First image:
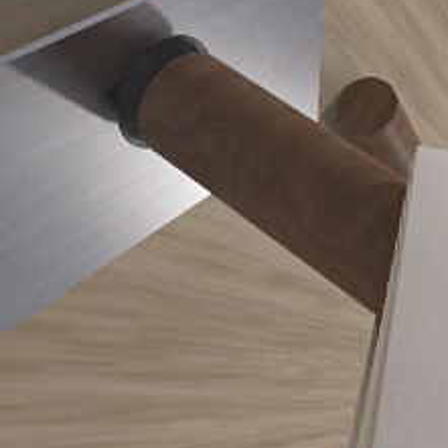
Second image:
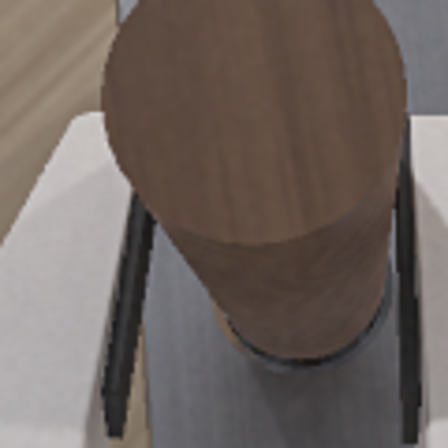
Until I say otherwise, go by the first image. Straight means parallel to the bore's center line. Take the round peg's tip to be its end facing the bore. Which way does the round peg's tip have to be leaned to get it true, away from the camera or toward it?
Toward
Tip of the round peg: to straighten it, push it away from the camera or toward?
Toward
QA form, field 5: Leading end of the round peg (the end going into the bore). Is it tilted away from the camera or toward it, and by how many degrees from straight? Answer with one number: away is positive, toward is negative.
3°
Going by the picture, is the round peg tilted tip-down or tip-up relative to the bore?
tip-up
